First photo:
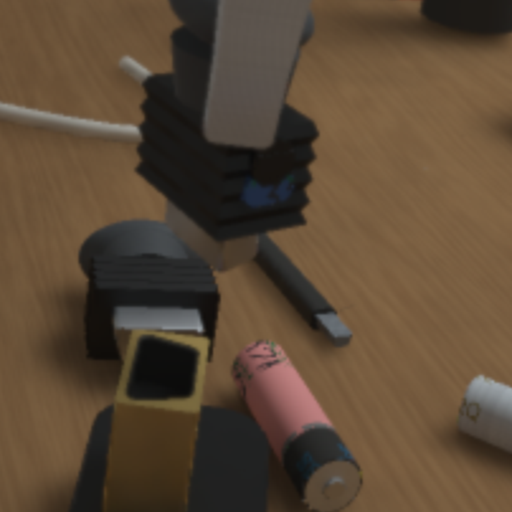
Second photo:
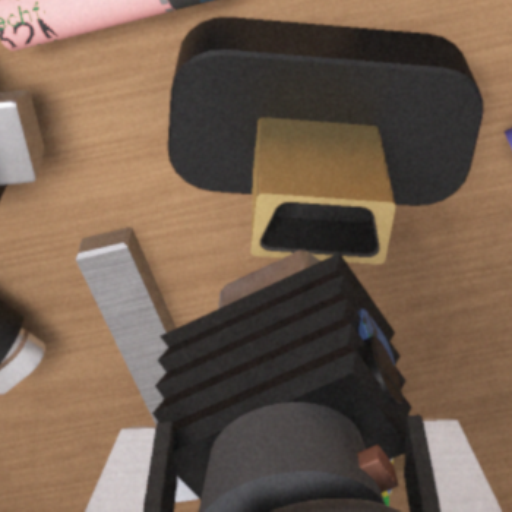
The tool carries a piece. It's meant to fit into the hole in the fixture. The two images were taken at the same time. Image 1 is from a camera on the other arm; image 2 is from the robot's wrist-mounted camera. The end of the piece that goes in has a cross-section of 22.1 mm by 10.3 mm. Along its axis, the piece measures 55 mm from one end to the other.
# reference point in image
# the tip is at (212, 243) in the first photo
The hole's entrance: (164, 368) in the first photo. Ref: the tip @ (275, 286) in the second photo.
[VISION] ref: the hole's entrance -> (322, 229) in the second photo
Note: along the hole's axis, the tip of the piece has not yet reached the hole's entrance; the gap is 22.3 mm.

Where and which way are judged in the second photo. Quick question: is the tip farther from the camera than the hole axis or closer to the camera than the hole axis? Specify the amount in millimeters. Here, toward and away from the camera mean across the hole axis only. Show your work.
The second photo: tip at (275, 286), hole at (322, 229)
The first photo: tip at (212, 243), hole at (164, 368)
Let g be the gap along the axis, d the offset away from the second photo's camera, and s the offset to the right in the second photo
s ≈ -9.0 mm
In the second photo it looks 8.6 mm out along the axis: 0.65 g + 0.76 d + 0.03 s = 8.6
In the first photo it looks 24.2 mm out along the axis: 0.86 g - 0.06 d - 0.5 s = 24.2
Solving: g = 22.4 mm, d = -7.5 mm
Answer: Closer, 7.5 mm
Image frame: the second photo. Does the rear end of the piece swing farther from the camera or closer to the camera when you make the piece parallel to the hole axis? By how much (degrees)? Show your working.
If it were straight, the piece would be seen about 44° from end-on
It's seen about 45° from end-on
Its rear end leans 45 - 44 = 1° farther from the camera, so its tip points closer to the camera
Answer: Closer, 1°
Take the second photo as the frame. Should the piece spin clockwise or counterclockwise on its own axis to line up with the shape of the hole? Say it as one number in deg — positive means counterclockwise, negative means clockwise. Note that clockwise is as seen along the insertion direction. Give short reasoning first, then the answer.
Across its tip, its midline runs from (223, 310) to (329, 261)
Matched to the hole, that would run from (215, 284) to (335, 288)
So it's rolled about 35° counterclockwise
Answer: -35
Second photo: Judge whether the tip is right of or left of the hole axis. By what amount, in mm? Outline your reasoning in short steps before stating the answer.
Tip at (275, 286), hole at (322, 229)
Gap along the axis ≈ 22.3 mm
Pushed straight in, it lands at (274, 202)
Its miss has a component of 46.0 px left
Scale that way ≈ 5.1 px/mm
Offset = 46.0 / 5.1 = 9.0 mm
Answer: Left, 9.0 mm
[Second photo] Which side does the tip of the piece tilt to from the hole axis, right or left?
Left
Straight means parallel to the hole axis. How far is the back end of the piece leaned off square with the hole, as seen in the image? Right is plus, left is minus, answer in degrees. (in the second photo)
2°
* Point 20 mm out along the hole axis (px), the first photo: (176, 273)
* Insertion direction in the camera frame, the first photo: [-0.14, 0.96, 0.26]
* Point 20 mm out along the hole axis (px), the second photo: (329, 306)
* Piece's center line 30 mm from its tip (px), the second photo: (286, 451)
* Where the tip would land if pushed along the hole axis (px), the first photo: (198, 346)
